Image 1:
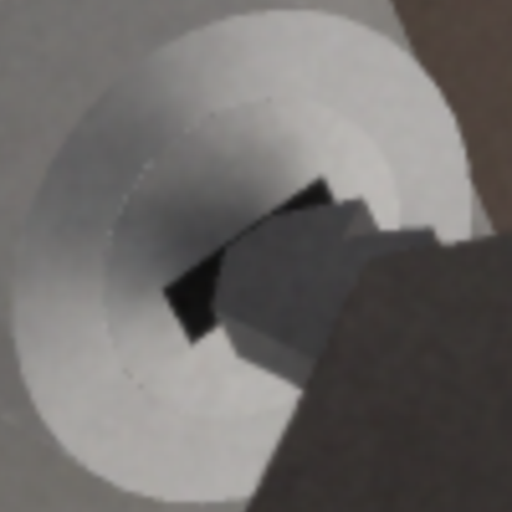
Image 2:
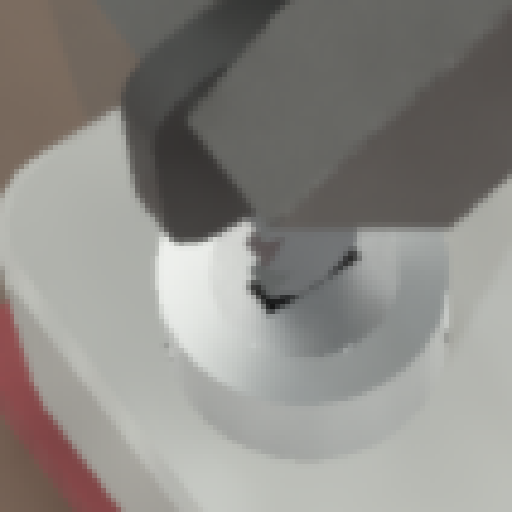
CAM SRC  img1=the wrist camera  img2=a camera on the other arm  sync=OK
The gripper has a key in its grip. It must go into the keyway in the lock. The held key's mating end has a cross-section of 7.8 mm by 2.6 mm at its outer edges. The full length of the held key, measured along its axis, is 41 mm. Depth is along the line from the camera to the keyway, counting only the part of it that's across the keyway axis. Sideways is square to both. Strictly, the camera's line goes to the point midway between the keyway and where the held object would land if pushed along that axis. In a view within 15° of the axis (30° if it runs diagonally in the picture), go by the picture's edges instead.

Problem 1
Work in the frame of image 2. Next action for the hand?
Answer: It's lined up and straight, so slide it straight in.
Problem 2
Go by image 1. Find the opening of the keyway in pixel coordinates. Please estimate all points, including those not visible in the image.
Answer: [257, 258]
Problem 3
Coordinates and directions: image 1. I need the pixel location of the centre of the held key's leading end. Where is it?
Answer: [261, 255]
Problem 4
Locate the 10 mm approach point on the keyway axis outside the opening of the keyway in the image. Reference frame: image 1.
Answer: [398, 327]
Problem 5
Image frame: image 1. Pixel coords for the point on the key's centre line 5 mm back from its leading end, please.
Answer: [330, 288]
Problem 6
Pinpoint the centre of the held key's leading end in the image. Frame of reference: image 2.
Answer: [303, 272]
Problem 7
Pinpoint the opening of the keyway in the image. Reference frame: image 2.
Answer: [304, 271]
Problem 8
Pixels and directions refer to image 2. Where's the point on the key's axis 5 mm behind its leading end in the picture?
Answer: [301, 244]
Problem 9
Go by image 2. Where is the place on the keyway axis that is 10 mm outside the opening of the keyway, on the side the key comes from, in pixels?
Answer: [300, 212]
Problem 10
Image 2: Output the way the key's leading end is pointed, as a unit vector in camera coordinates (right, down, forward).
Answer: [-0.13, 0.33, 0.94]
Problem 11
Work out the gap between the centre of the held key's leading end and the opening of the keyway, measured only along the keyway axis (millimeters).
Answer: 0.2 mm
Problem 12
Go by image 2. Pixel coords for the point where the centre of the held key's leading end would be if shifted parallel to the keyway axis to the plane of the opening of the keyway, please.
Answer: [303, 273]
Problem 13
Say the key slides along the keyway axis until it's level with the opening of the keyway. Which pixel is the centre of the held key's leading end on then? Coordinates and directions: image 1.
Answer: [258, 254]
